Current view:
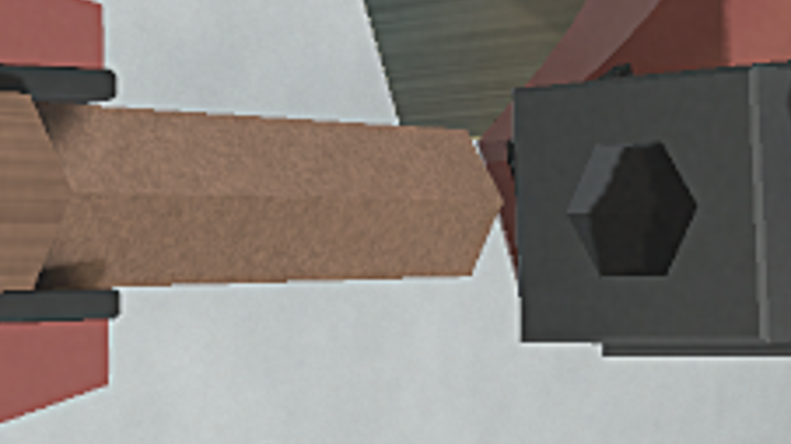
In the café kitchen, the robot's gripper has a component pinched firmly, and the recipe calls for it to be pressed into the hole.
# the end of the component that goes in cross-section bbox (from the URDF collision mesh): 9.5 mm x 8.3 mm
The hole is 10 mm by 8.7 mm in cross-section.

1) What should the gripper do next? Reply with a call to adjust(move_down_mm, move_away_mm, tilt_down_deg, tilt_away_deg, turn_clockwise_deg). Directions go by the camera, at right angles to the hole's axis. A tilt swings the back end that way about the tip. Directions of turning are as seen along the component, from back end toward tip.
adjust(0.1, 0.0, 0, 0, 0)
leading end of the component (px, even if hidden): (441, 205)
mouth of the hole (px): (630, 209)
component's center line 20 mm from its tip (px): (195, 200)
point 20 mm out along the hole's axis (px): (445, 206)
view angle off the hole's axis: 32 degrees
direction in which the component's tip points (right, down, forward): [0.64, 0.05, 0.77]
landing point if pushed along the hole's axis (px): (630, 208)
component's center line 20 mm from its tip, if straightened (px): (196, 201)
